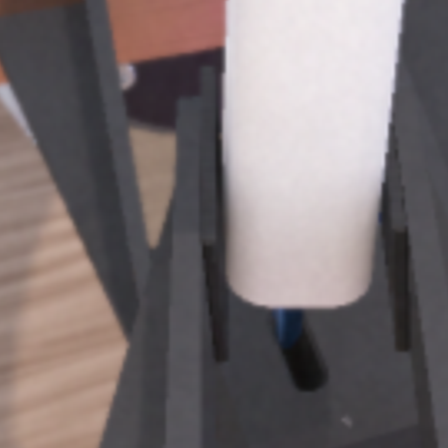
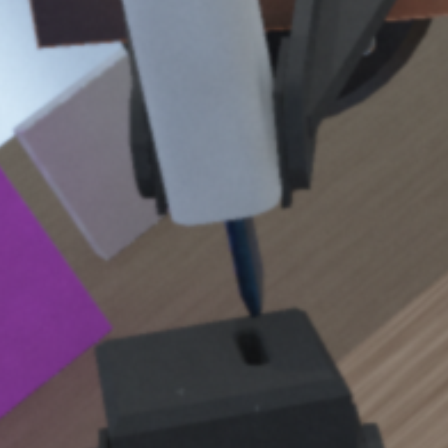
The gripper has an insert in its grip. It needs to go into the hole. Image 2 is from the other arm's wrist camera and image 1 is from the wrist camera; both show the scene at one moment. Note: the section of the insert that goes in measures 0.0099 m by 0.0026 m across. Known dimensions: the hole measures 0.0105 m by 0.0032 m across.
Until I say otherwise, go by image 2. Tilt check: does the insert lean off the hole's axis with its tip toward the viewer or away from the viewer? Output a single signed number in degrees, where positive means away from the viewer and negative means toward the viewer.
0
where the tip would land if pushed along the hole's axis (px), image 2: [260, 342]
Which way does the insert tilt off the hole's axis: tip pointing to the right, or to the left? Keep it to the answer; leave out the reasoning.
right
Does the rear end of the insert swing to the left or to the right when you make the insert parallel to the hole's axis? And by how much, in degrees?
5° right
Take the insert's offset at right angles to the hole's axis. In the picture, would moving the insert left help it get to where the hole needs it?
Yes
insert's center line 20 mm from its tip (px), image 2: [227, 165]
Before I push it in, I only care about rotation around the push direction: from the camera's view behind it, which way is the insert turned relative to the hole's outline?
Clockwise
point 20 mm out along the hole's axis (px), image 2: [236, 206]
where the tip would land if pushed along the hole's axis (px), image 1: [286, 356]
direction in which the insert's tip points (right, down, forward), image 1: [-0.04, 0.79, 0.61]
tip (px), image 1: [285, 323]
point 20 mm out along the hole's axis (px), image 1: [290, 214]
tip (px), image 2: [257, 307]
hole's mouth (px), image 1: [297, 347]
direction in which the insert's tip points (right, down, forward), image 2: [0.21, 0.88, 0.42]
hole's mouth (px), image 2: [252, 346]
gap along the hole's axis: 5.2 mm
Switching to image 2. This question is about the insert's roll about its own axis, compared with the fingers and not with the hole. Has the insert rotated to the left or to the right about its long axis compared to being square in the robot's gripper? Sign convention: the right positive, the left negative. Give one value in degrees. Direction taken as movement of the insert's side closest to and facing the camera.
0
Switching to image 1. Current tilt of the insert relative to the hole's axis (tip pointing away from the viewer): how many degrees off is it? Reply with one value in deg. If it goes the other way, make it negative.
0
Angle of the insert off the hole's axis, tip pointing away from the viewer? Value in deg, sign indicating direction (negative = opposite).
0
